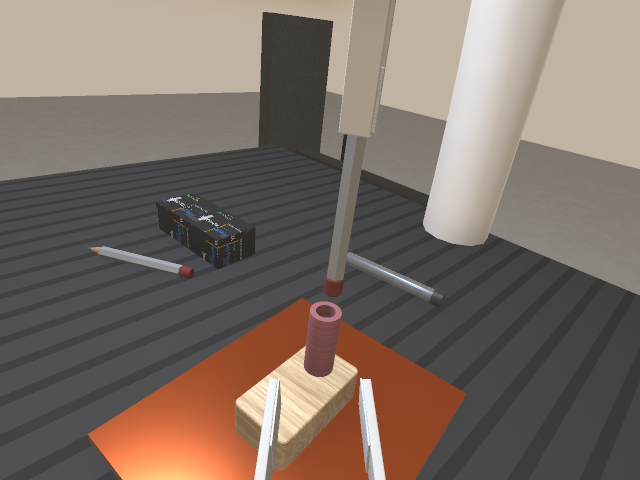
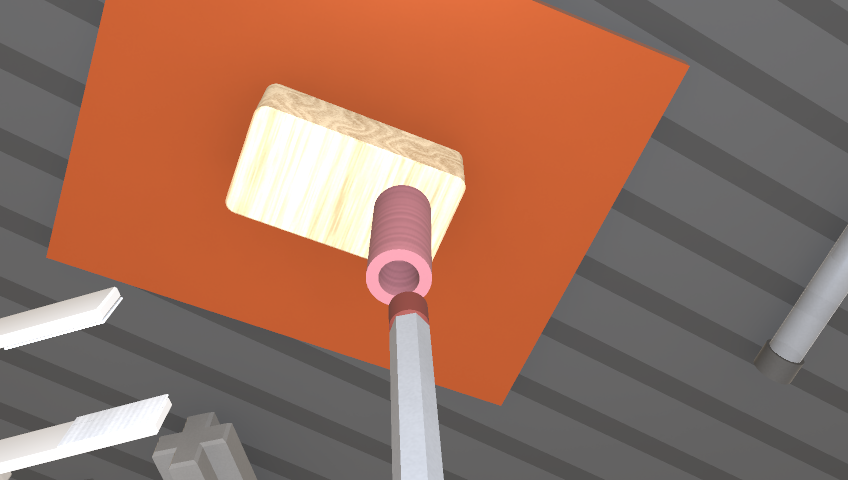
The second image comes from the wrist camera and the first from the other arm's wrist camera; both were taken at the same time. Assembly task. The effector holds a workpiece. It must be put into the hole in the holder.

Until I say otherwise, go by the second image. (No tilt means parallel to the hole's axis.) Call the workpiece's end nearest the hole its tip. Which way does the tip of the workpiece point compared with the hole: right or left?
Left
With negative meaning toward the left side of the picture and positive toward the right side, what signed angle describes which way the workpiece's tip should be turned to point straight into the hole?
+3°
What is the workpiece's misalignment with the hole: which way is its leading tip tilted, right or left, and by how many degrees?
Left, 3 degrees
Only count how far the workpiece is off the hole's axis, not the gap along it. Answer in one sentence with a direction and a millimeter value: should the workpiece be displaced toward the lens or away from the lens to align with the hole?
It should be displaced 1.6 mm toward the lens.
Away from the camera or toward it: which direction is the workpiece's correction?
Toward the camera.
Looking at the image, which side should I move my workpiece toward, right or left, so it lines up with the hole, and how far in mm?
Left, 2.7 mm
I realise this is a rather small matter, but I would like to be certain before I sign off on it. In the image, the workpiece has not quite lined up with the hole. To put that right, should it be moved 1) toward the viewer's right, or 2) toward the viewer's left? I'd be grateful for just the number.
2
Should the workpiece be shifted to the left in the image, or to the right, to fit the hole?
It should be shifted to the left.
